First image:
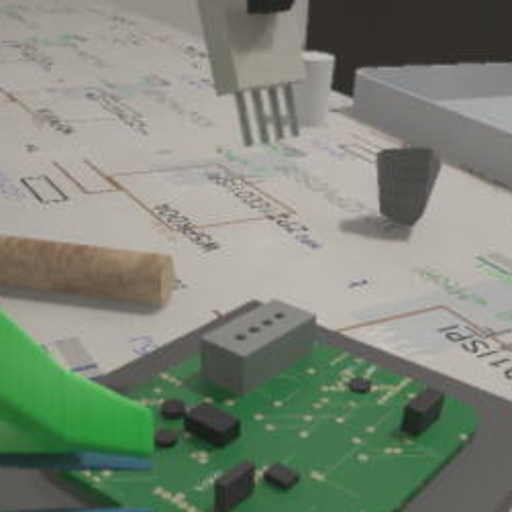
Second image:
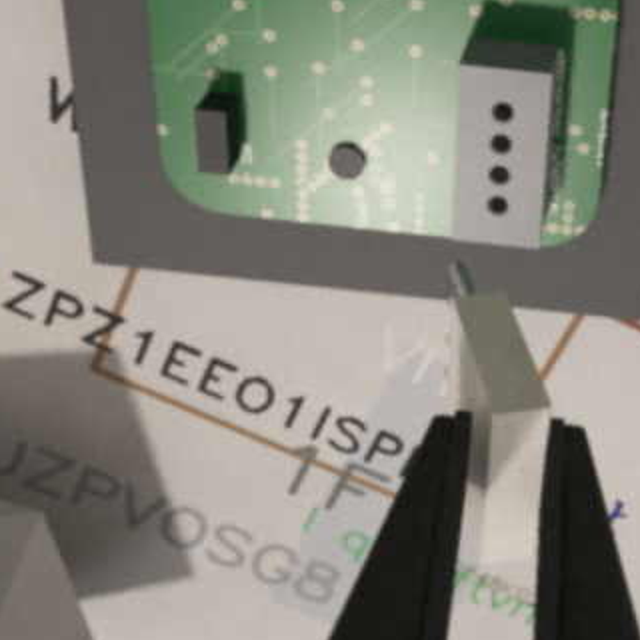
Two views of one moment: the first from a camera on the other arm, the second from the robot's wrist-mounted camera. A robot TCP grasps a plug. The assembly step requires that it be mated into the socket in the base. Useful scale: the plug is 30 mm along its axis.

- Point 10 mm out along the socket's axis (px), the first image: (262, 286)

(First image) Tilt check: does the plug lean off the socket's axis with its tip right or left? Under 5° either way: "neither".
Right

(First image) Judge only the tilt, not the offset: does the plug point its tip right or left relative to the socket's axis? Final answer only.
Right
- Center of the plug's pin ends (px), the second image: (454, 319)

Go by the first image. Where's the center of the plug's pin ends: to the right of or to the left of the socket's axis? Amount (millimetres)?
1 mm right
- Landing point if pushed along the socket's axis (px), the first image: (264, 324)
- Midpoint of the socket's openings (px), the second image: (500, 159)

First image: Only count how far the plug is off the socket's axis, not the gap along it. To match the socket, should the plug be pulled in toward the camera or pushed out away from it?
Pulled in

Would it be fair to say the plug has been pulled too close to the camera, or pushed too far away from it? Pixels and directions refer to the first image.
pushed

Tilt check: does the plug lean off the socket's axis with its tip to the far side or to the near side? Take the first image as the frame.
Near side

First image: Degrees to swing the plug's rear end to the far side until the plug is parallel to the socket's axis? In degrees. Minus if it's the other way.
-15
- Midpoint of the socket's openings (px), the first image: (260, 325)
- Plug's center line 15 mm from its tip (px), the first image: (257, 59)
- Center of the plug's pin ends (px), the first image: (273, 141)
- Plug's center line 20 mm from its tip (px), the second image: (492, 425)
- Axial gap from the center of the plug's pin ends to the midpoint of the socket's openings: 41 mm
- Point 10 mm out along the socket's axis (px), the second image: (491, 191)
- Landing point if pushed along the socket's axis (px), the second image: (497, 166)

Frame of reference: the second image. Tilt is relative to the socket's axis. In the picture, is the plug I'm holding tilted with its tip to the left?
Yes

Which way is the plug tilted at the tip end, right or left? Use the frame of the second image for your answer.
Left

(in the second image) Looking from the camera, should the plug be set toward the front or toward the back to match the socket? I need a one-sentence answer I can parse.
It should be set toward the front.

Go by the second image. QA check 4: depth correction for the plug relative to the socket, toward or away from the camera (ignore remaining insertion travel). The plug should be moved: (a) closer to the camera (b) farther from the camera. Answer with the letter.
a
